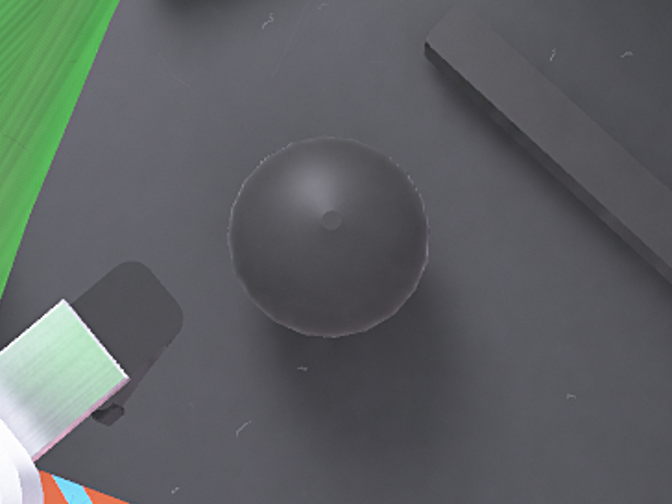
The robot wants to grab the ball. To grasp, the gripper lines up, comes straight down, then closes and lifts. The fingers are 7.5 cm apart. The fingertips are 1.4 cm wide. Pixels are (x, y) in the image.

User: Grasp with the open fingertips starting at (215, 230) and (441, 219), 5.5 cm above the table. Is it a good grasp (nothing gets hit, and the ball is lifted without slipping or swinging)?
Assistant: No.
